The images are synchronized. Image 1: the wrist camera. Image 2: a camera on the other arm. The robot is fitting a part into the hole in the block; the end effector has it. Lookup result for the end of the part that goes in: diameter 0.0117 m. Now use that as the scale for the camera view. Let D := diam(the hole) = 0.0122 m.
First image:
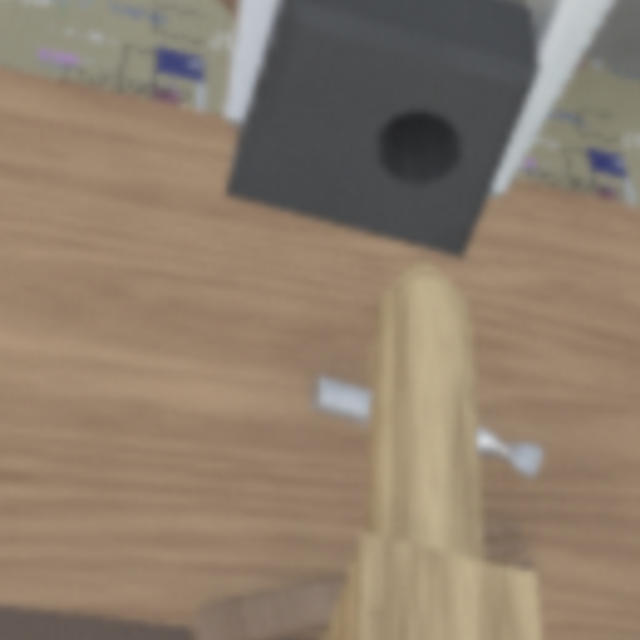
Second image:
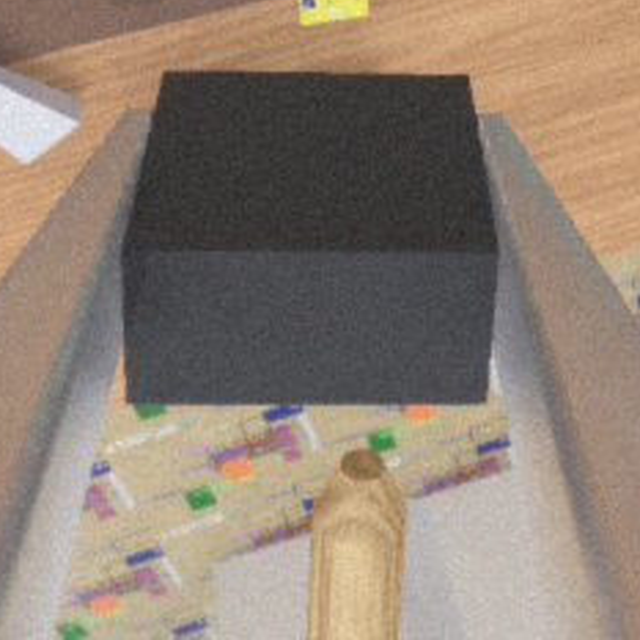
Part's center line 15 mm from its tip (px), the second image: [357, 560]
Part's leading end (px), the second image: [362, 464]
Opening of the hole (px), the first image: [418, 147]
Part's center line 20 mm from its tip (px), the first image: [423, 399]
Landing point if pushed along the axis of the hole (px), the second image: [370, 299]

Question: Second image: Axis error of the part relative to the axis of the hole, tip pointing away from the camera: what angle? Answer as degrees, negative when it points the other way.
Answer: +1
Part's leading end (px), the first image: [422, 280]

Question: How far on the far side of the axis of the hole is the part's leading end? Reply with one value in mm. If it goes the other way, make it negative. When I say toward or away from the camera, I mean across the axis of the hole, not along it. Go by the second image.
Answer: +3

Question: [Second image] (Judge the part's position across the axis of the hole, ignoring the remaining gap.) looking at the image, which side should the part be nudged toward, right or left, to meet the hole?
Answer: left

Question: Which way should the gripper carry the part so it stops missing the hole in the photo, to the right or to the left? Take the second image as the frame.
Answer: It should carry it to the left.
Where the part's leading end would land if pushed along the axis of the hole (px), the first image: [421, 165]
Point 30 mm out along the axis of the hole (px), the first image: [419, 292]
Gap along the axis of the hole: 24 mm
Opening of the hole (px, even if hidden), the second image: [359, 315]

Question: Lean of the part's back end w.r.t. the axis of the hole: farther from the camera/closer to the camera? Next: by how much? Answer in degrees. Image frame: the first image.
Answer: 1° closer

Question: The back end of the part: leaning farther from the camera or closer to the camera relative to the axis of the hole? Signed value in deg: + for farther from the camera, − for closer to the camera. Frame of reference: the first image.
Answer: -1
